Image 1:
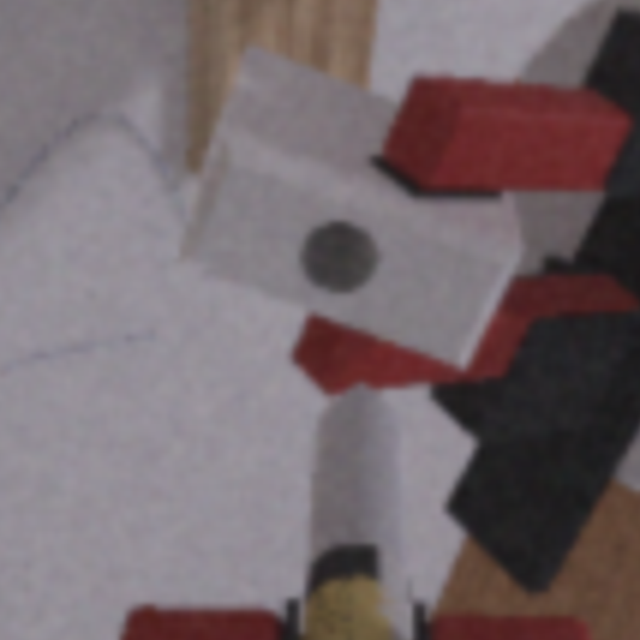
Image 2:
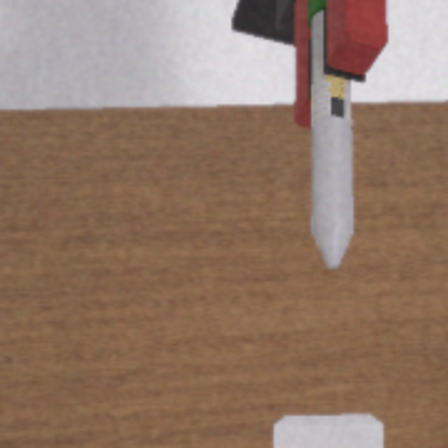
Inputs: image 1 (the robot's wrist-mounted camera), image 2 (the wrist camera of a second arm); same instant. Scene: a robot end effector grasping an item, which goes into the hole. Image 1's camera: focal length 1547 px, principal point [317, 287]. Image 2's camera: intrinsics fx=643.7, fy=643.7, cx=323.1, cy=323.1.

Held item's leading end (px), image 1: [360, 393]
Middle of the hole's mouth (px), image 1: [339, 257]
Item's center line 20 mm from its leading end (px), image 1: [358, 505]
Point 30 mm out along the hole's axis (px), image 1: [332, 381]
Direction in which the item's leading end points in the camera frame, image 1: [0.04, -0.43, 0.90]
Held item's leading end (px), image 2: [332, 266]
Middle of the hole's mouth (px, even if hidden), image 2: [329, 429]
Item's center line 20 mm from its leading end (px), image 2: [332, 177]
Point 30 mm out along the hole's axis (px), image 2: [328, 280]
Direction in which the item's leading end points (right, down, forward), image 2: [0.00, 0.96, -0.29]
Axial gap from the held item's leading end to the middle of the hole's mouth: 31.9 mm
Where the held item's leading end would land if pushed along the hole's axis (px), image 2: [334, 427]
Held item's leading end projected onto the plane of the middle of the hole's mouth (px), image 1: [363, 259]

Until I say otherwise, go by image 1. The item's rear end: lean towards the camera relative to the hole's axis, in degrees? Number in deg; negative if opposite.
0

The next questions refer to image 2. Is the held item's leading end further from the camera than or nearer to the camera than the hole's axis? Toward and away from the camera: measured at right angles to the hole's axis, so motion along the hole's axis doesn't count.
Nearer

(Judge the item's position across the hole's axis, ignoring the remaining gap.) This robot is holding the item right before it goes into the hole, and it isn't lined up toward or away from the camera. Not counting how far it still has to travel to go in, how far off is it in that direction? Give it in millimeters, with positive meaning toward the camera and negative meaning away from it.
+2.7 mm
